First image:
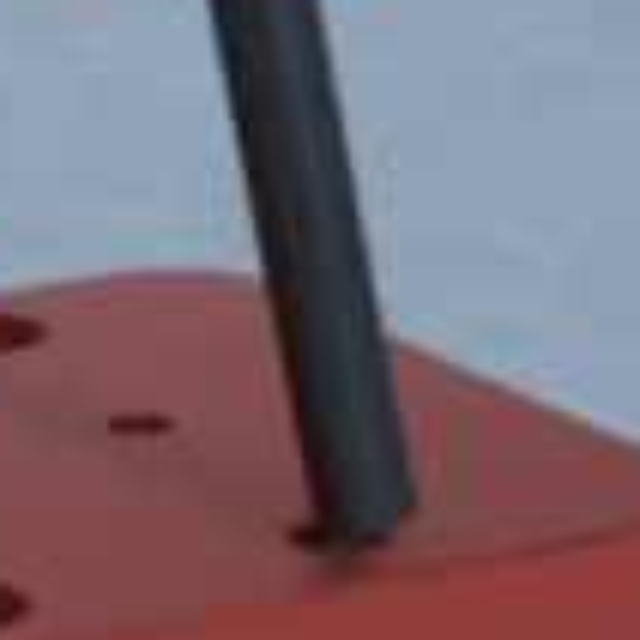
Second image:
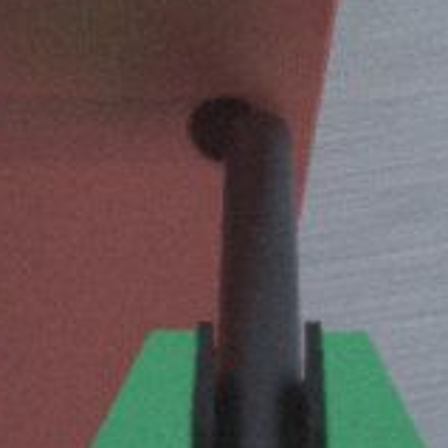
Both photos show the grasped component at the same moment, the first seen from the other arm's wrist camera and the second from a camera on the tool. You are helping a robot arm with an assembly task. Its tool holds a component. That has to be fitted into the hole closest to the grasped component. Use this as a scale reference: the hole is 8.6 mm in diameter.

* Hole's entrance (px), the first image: x=339, y=532
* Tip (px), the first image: x=366, y=515
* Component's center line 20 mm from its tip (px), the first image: x=318, y=275
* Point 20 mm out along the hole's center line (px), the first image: x=338, y=288
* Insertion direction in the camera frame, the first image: [0.03, 0.94, 0.33]
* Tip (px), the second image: x=259, y=141
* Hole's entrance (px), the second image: x=225, y=131
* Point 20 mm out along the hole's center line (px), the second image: x=239, y=193
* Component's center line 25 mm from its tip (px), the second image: x=259, y=256
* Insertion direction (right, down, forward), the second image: [-0.10, -0.22, 0.97]
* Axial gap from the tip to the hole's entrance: 2.5 mm
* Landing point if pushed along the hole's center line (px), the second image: x=257, y=134
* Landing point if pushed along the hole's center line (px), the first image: x=366, y=545

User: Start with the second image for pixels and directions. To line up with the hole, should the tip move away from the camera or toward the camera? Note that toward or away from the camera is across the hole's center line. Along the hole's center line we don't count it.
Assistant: Toward

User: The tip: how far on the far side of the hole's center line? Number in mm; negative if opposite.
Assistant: 1.4

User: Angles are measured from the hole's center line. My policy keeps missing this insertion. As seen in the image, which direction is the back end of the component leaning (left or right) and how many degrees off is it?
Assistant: Left, 7 degrees

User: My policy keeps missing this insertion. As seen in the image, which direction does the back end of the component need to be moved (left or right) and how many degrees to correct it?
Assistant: Right, 7 degrees

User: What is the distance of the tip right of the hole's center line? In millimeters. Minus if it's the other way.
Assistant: 3.7

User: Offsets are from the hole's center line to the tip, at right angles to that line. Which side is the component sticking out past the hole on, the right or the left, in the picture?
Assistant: right

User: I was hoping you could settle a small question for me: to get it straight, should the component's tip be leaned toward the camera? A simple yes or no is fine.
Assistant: No

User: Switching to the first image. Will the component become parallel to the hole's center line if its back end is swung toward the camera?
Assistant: No
